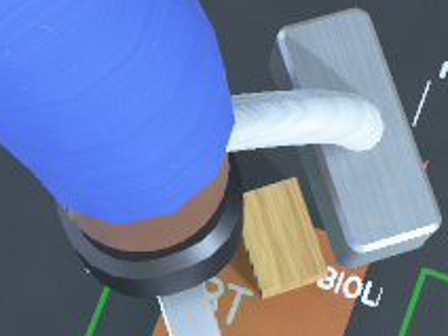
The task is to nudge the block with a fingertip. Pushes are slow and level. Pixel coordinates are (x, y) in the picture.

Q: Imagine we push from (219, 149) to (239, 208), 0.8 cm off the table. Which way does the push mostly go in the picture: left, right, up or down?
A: down

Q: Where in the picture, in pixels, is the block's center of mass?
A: (279, 238)

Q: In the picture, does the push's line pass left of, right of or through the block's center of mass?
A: Left of it

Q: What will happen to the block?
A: It slides, and turns counterclockwise by about 10° (seen from above).
